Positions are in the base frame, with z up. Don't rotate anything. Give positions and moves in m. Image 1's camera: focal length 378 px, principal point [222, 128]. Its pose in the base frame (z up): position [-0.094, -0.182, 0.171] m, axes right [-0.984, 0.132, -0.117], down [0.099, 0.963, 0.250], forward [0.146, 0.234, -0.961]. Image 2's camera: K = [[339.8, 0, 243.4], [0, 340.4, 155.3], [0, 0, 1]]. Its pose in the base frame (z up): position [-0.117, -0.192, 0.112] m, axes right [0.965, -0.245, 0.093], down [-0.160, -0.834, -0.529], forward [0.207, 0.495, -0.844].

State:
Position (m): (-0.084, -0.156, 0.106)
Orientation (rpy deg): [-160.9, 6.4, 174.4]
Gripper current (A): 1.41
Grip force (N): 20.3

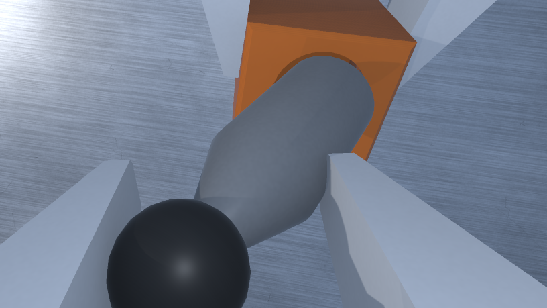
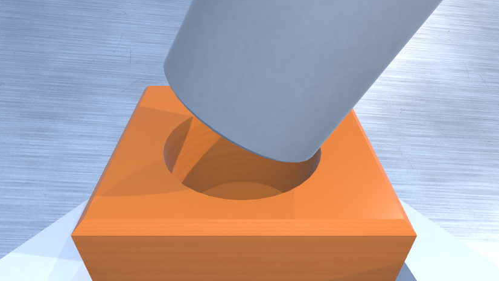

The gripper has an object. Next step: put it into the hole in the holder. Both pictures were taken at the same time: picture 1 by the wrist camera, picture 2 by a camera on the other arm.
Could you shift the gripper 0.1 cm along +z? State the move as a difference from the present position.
(0.000, 0.000, 0.001)
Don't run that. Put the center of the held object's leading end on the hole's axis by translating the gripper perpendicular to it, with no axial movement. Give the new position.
(-0.083, -0.152, 0.105)
